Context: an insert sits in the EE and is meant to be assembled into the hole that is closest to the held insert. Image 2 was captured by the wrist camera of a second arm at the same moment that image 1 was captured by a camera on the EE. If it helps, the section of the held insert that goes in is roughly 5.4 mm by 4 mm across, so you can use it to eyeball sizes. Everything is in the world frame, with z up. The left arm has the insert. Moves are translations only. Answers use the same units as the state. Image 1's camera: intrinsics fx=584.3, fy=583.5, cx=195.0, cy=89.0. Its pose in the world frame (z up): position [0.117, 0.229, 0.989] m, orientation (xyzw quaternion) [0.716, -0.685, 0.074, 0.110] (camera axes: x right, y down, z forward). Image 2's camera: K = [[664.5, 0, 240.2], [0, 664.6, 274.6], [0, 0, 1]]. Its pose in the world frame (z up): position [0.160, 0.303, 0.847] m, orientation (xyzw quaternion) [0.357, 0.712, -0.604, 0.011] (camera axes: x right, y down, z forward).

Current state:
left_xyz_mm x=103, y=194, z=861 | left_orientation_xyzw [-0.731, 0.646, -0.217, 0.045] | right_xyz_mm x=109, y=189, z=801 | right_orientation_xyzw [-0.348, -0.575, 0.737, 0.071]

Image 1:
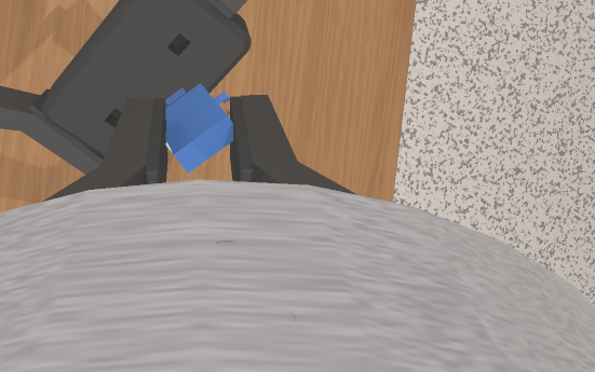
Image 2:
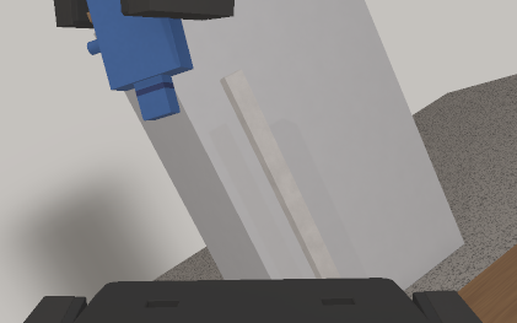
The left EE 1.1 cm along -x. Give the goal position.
x=92, y=194, z=861
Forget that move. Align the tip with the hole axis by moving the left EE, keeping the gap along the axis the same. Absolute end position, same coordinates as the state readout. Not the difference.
x=105, y=194, z=862
